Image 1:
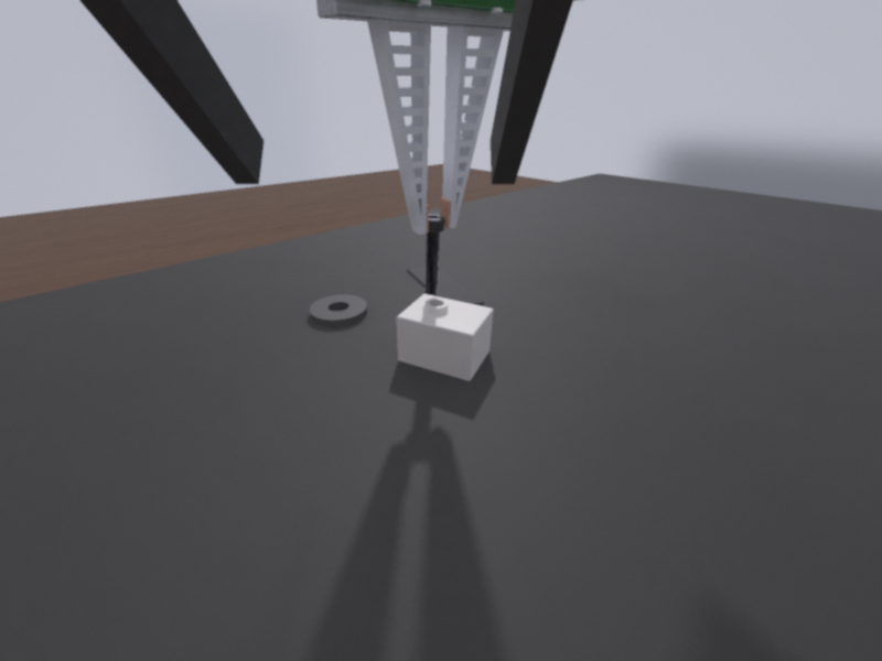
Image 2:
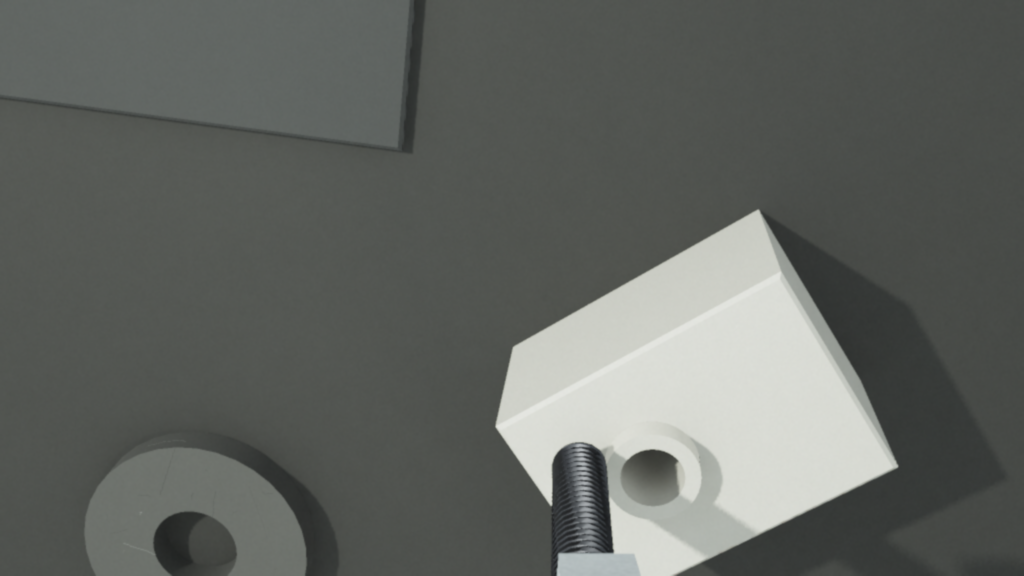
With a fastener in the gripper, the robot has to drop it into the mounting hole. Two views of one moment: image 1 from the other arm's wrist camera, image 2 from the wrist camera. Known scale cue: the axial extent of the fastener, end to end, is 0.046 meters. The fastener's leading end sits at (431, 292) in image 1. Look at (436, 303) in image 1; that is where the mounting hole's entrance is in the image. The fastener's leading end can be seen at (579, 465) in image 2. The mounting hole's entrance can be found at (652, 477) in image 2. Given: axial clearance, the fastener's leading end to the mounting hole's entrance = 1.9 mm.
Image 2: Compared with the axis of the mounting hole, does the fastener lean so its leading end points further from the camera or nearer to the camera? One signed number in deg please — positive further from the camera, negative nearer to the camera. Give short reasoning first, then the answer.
Leading end at (579, 465)
20 mm back along its center line: (582, 542)
If it were straight, that would be at (573, 541)
The difference has a component of 0.7 px further from the camera
At about 6.85 px/mm, that's 0.7 / 6.85 = 0.1 mm
Its tail end leans asin(0.1 / 20) = 0° that way
Final answer: 0
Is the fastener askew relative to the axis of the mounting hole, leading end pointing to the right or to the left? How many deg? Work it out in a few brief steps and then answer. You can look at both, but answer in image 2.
Leading end at (579, 465)
20 mm back along its center line: (582, 542)
If it were straight, that would be at (573, 541)
The difference has a component of 8.5 px to the right
At about 7.92 px/mm, that's 8.5 / 7.92 = 1.1 mm
Its tail end leans asin(1.1 / 20) = 3° that way, so its leading end points to the left
Final answer: Left, 3°
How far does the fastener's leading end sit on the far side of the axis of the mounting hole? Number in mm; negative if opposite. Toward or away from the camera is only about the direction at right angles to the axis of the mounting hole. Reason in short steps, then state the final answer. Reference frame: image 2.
Image 2: leading end at (579, 465), mounting hole at (652, 477)
Image 1: leading end at (431, 292), mounting hole at (436, 303)
Let g be the gap along the axis, d the offset away from image 2's camera, and s the offset to the right in image 2
s ≈ -10.5 mm
In image 2 it looks -2.0 mm out along the axis: 0.49 g + 0.87 d + 0.05 s = -2.0
In image 1 it looks 6.3 mm out along the axis: 0.9 g - 0.25 d - 0.37 s = 6.3
Solving: g = 1.9 mm, d = -2.8 mm
Final answer: -2.8
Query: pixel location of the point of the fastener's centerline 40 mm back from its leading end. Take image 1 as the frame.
(433, 228)
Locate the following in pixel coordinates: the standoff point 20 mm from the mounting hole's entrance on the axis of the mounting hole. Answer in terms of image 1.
(436, 271)
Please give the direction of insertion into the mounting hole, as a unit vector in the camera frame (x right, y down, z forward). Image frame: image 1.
[-0.01, 0.86, 0.50]
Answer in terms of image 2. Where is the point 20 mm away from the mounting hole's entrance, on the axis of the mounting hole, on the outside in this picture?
(656, 554)
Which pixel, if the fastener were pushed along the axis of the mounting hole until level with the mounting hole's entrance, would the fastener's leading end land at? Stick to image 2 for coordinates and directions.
(579, 458)
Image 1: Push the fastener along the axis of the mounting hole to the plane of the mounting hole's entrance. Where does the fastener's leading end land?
(431, 295)
